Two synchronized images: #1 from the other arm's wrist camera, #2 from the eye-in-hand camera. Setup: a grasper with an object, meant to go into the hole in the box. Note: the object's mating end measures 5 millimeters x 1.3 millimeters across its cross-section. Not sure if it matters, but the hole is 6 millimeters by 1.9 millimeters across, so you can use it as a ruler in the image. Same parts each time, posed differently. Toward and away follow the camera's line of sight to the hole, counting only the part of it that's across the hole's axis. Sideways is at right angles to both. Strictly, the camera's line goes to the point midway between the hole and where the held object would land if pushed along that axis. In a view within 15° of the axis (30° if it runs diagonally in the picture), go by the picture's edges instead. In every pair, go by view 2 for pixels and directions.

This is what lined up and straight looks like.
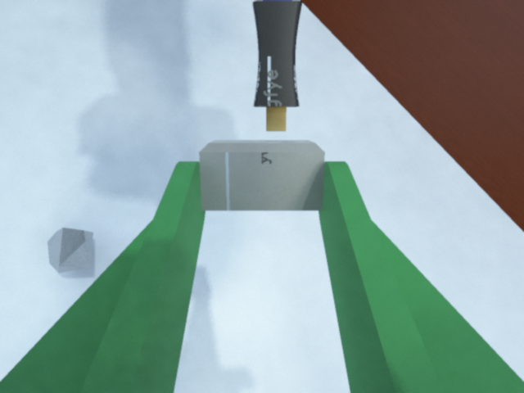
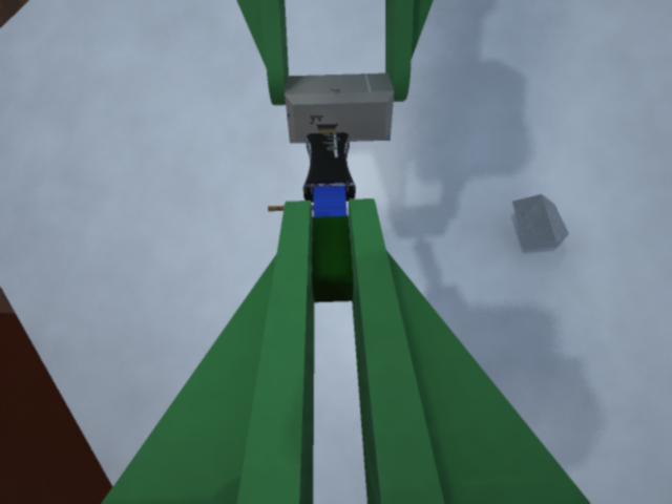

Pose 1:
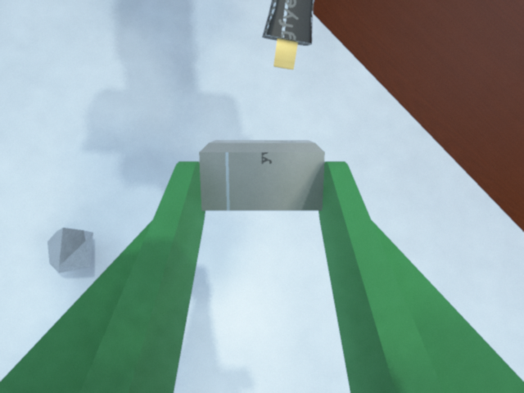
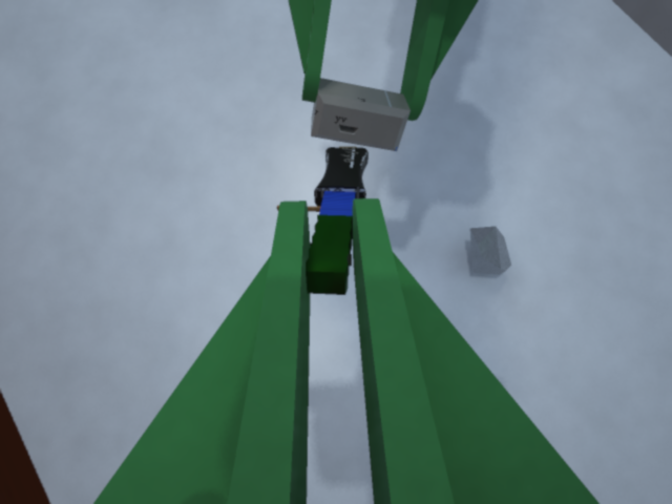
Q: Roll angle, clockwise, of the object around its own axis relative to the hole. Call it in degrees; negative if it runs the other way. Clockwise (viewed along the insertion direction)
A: -13
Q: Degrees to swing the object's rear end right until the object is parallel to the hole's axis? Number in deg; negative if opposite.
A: 6
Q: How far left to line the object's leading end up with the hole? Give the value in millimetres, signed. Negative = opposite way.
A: -1
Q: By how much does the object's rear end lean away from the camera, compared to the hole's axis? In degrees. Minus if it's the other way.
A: -7
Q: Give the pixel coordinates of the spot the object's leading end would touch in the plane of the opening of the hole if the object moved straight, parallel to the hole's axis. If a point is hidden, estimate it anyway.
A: (344, 122)

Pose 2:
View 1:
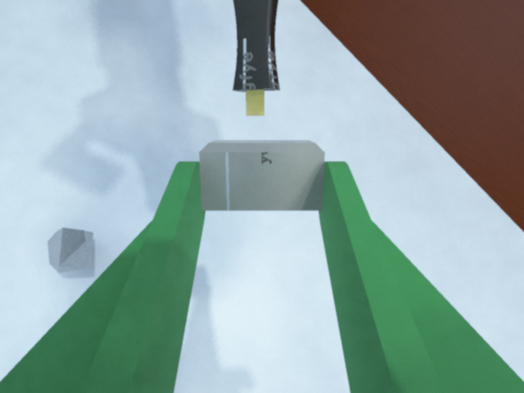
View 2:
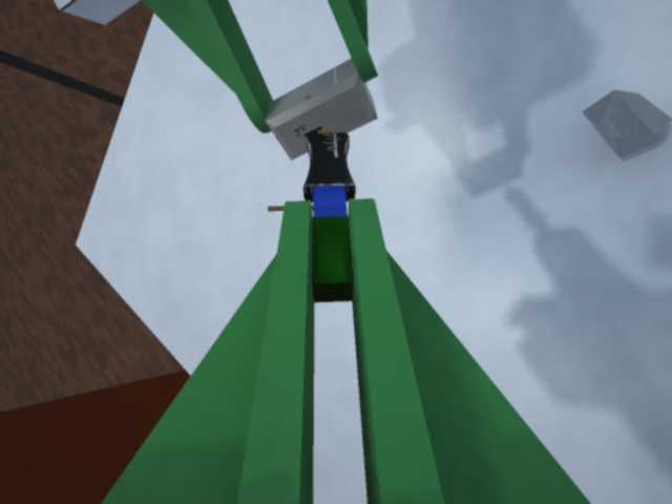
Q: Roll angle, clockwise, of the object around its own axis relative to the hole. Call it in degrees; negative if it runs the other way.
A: 26
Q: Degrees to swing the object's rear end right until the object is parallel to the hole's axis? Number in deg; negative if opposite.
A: 0
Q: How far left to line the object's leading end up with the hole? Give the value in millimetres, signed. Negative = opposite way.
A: 4
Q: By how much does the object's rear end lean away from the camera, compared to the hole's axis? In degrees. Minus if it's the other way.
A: 0
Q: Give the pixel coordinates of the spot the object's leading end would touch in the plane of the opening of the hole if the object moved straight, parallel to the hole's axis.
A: (327, 122)

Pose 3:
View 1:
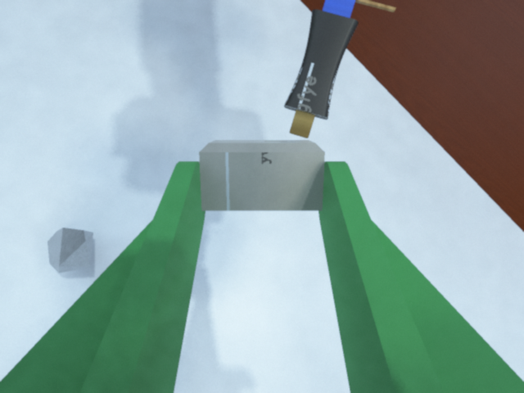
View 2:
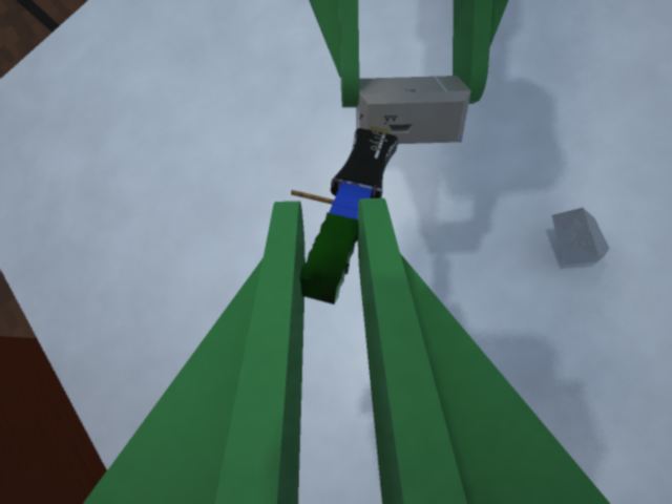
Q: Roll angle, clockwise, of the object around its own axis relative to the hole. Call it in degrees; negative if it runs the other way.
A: 7
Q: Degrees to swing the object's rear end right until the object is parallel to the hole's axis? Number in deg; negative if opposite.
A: 17
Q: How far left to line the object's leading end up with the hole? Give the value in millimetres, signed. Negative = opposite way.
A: -5
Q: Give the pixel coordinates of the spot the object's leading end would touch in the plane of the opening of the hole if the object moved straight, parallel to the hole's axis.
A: (379, 128)

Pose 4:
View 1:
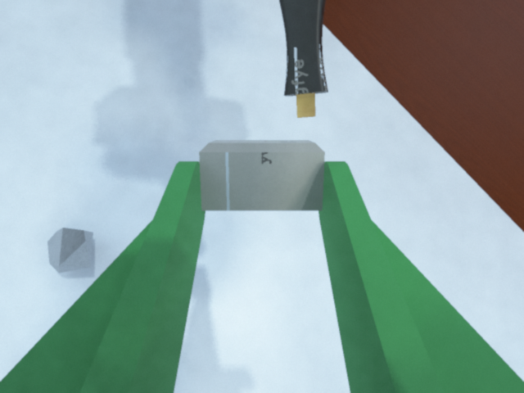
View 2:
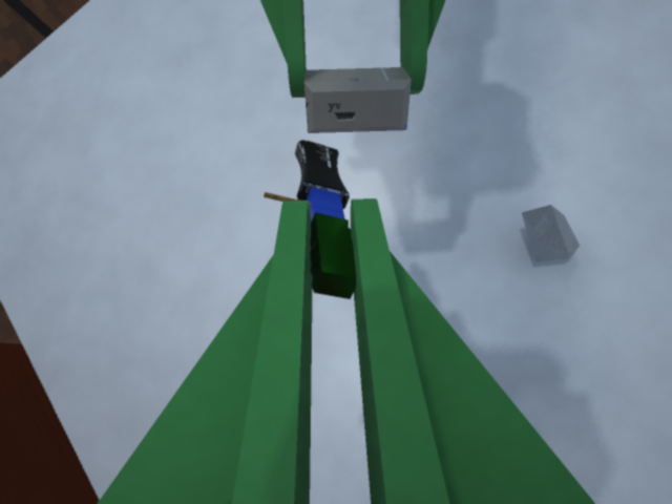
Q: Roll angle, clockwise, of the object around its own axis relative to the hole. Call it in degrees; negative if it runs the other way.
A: 20
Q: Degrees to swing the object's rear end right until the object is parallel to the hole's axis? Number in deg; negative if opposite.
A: -4
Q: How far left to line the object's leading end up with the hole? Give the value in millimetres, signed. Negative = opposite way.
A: -9
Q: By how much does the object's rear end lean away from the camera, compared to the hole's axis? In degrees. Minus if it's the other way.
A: 0
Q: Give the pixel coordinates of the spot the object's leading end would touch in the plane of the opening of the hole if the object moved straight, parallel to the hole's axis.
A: (315, 136)
